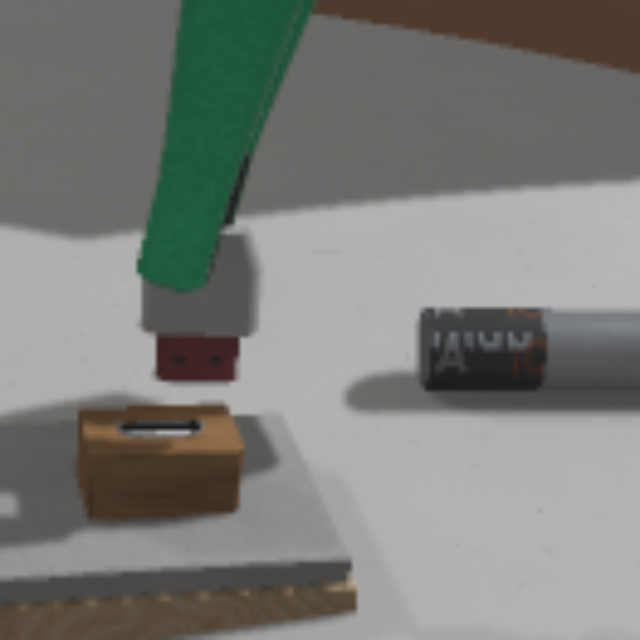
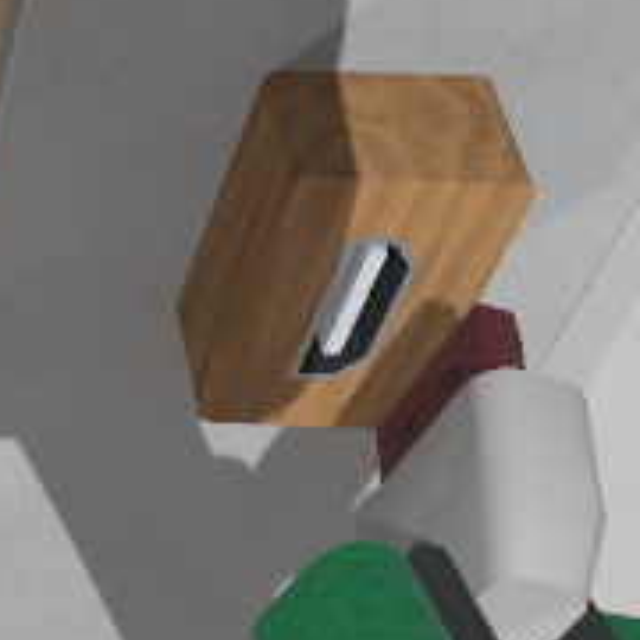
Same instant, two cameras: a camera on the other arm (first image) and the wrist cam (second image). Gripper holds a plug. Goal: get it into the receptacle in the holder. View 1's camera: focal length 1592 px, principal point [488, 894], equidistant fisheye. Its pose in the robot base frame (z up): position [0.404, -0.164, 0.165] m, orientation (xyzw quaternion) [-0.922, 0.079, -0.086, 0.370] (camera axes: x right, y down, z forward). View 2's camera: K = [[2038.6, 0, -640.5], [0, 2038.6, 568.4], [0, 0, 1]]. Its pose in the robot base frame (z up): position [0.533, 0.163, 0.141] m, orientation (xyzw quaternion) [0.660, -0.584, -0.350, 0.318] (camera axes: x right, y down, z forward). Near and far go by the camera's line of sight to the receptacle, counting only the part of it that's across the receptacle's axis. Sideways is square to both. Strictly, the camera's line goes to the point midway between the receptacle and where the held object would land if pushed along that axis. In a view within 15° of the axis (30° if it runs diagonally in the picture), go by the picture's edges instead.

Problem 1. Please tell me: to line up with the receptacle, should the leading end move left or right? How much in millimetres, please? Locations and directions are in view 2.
5.1 mm left
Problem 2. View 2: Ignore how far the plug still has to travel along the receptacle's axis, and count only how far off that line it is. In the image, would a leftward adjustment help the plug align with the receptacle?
Yes
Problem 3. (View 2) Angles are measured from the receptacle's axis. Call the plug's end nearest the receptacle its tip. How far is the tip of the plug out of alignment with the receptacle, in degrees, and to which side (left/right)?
7 degrees, right
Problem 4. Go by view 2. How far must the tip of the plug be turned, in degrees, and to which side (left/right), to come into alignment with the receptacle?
7 degrees, left
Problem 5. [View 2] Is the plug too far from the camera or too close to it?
Too close to the camera, by 2.6 mm.
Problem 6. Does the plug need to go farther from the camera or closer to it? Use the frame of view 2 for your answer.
Farther from the camera, by 2.6 mm.
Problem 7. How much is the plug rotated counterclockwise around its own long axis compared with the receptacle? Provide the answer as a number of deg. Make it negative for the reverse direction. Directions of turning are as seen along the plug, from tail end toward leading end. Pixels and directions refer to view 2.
-9
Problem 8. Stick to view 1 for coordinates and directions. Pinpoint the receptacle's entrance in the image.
[160, 428]
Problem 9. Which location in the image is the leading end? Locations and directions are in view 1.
[195, 379]
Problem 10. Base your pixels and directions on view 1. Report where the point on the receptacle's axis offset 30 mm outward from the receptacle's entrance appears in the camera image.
[174, 272]
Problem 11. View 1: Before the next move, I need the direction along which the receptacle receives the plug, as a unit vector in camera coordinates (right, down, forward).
[-0.18, 0.71, 0.68]
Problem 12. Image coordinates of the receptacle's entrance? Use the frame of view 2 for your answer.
[356, 311]
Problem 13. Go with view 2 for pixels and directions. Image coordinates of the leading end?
[453, 372]
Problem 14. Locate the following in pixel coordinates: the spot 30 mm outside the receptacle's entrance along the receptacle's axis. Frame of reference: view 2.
[444, 605]
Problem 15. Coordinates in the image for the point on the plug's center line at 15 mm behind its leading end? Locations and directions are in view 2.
[471, 522]
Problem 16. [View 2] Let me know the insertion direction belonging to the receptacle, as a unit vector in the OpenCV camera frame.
[0.09, -0.78, 0.62]
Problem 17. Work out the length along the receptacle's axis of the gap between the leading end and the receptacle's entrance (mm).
11.3
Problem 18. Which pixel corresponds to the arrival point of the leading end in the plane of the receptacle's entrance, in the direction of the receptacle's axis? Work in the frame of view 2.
[419, 268]
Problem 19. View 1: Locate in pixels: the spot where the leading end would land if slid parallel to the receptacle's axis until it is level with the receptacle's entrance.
[190, 436]
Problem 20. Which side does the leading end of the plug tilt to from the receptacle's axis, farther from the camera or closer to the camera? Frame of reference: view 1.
closer
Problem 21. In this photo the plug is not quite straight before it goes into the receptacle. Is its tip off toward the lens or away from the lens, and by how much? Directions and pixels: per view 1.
Toward the lens, 8°
